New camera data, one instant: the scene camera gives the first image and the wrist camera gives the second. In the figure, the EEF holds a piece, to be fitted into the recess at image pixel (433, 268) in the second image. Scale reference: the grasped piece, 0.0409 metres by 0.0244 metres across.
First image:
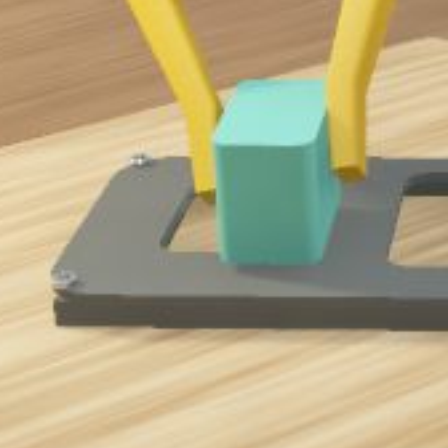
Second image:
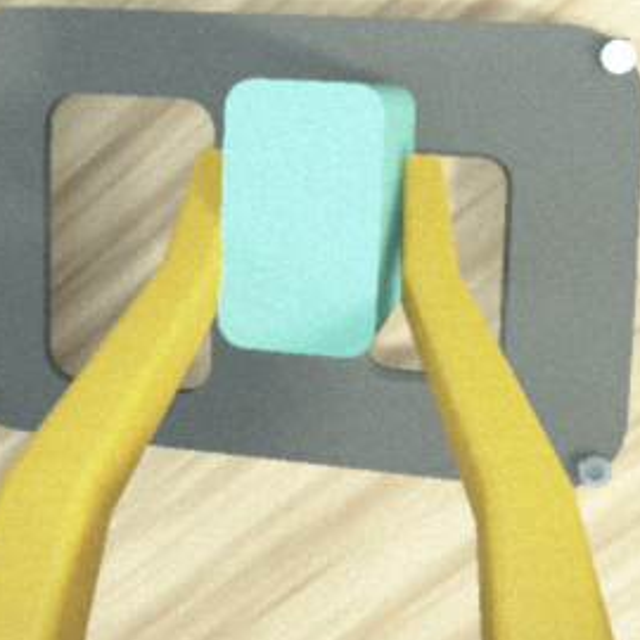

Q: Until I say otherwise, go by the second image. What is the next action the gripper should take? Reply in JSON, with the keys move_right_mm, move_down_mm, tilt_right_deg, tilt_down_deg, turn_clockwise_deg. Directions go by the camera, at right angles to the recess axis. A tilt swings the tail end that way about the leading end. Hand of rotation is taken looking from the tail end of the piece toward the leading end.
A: {"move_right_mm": 16.0, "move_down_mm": 14.2, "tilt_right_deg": 0, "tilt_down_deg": 2, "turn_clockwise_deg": 0}
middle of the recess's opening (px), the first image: [227, 215]
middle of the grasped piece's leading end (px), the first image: [282, 225]
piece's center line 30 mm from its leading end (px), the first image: [275, 114]
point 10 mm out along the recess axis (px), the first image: [225, 179]
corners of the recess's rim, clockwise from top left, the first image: [196, 183], [289, 184], [262, 250], [160, 249]
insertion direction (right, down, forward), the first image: [0.03, 0.95, 0.30]
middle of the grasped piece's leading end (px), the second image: [345, 193]
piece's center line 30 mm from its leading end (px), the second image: [301, 217]
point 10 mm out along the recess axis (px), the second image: [426, 282]
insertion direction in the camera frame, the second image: [0.16, -0.08, 0.98]
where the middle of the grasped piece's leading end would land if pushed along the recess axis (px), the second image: [349, 190]
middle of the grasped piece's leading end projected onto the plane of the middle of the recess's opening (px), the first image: [283, 237]
